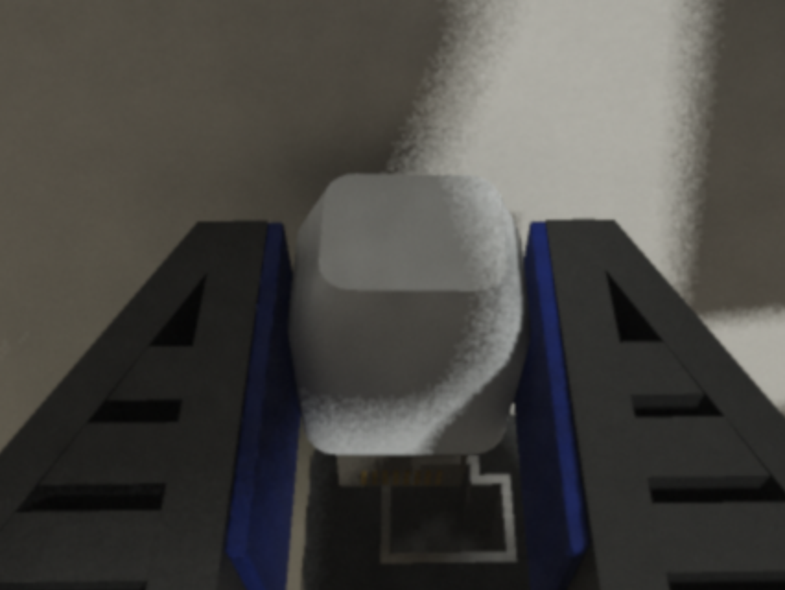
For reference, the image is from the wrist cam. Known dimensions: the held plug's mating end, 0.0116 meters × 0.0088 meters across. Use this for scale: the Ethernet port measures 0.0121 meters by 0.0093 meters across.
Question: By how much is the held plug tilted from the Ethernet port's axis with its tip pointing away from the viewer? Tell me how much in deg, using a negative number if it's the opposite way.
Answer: 0
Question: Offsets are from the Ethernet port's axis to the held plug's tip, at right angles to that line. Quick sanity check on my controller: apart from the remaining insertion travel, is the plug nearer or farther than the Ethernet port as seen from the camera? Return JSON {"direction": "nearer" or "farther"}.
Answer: {"direction": "farther"}
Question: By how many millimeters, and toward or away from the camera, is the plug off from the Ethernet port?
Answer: 2 mm away from the camera.
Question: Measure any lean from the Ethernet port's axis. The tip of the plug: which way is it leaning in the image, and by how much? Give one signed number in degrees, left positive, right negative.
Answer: 2°
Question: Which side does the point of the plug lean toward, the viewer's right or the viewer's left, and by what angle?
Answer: The viewer's left, 2°
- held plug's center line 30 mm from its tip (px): [410, 283]
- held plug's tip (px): [400, 452]
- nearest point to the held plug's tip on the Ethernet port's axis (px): [451, 478]
